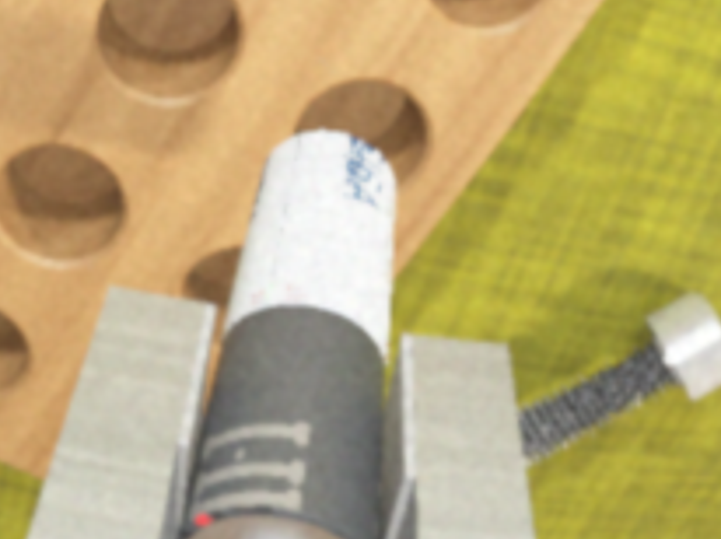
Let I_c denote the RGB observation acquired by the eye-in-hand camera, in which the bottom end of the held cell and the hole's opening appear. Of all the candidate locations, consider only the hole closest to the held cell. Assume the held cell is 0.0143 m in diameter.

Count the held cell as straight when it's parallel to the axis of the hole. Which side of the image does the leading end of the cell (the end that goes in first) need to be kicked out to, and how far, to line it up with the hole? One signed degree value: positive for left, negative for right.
12°

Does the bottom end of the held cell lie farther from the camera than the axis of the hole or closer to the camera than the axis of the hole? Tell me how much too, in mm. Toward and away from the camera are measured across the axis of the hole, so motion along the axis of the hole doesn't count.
3.0 mm closer

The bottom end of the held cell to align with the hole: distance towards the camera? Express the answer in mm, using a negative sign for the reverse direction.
-3.0

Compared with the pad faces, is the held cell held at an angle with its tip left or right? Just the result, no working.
right

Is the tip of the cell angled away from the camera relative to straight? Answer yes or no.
no

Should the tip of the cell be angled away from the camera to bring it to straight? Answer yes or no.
yes

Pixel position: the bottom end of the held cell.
(327, 186)

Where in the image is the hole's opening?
(361, 144)

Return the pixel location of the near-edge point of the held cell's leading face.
(310, 130)

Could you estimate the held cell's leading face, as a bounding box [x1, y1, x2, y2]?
[260, 130, 394, 239]

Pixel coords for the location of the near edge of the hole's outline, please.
(345, 85)

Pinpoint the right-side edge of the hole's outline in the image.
(427, 127)

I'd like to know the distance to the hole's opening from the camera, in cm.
13.1 cm

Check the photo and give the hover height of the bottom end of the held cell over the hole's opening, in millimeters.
12.8

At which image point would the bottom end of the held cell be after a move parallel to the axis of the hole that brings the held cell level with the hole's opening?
(315, 133)

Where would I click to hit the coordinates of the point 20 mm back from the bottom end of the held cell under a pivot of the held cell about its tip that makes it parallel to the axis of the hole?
(352, 292)

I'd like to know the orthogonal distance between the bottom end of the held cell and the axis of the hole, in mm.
5.7
